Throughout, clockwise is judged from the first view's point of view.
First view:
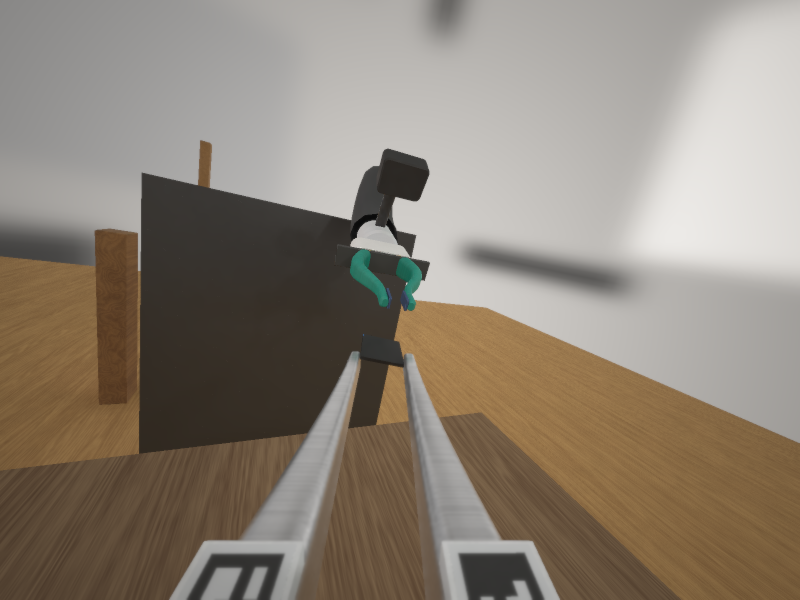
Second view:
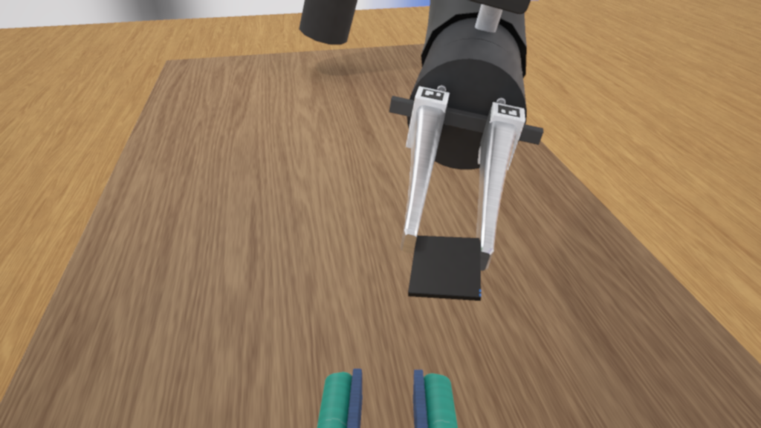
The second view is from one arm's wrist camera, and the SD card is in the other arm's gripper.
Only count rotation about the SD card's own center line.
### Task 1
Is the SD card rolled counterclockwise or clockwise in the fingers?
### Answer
Clockwise
